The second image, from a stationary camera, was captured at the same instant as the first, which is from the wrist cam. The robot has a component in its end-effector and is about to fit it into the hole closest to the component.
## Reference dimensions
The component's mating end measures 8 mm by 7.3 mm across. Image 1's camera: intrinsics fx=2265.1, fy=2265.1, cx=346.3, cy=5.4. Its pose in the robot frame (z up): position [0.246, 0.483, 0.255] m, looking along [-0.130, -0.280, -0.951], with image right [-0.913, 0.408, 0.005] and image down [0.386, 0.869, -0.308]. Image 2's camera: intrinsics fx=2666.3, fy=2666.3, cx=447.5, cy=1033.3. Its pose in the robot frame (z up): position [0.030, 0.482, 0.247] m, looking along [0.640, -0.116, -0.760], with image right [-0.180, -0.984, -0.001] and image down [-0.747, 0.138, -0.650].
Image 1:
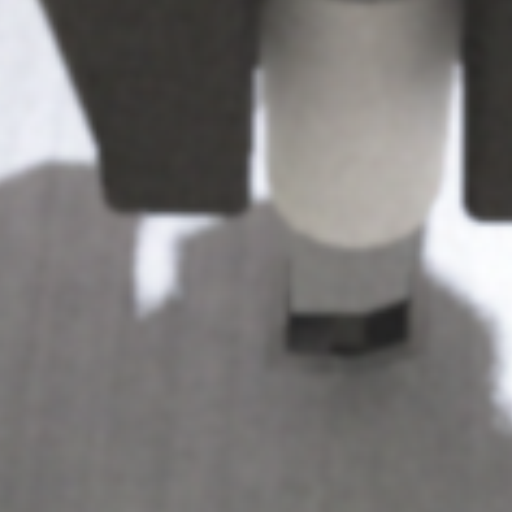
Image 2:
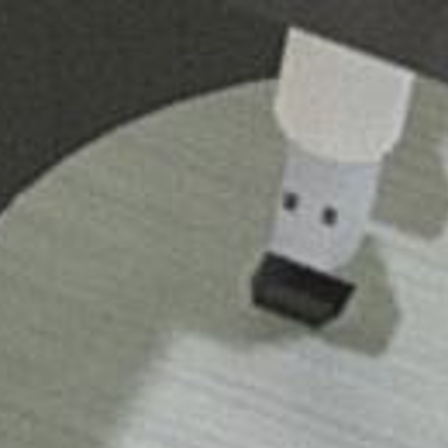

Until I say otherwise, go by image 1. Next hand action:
It's lined up and straight, so guide it straight in.
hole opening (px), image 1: (349, 294)
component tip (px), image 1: (351, 256)
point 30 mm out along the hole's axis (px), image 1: (358, 65)
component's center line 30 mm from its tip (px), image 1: (361, 8)
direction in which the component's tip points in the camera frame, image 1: [-0.02, 0.52, 0.85]
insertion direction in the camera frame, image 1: [-0.02, 0.52, 0.85]
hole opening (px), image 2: (298, 292)
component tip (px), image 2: (310, 240)
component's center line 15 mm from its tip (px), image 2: (343, 93)
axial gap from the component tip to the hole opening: 5.8 mm
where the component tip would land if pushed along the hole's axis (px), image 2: (298, 293)
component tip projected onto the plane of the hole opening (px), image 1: (349, 294)
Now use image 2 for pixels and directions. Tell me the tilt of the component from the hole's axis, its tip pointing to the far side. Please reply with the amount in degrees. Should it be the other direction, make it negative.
0
